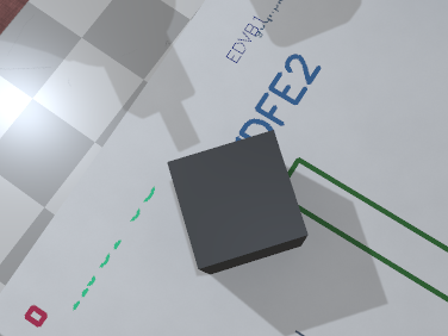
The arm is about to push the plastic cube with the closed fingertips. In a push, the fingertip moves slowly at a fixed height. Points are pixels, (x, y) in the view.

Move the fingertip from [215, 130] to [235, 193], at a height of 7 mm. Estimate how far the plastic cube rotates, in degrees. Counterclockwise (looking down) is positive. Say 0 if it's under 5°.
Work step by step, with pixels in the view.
In the view, it goes mostly down.
The center of mass is at [239, 207]. Projected to the push's height, it's at [241, 213].
The push's line passes through the center of mass.
Pushing down, through the center of mass, slides it with almost no turn.
Answer: 0
